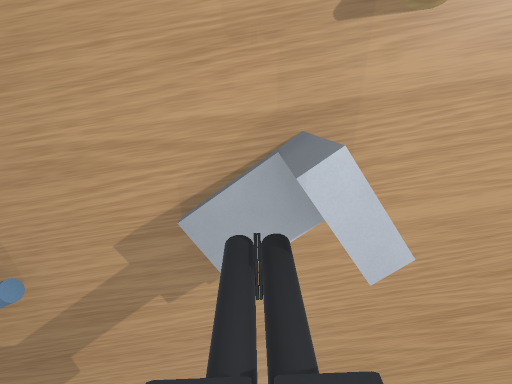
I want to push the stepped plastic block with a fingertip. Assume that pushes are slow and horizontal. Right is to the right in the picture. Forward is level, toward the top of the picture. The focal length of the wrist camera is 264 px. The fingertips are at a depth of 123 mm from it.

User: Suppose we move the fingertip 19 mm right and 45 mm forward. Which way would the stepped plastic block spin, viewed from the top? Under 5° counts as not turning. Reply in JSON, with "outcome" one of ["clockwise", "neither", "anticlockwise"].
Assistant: {"outcome": "clockwise"}

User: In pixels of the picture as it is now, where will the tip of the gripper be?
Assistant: (304, 154)

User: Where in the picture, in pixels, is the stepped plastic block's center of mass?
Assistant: (295, 202)

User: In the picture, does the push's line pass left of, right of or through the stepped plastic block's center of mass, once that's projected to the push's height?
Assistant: Left of it

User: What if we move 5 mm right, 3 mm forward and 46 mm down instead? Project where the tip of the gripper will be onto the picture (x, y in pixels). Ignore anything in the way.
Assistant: (263, 209)

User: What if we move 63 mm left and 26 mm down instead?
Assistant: (142, 228)

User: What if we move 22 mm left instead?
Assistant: (210, 250)
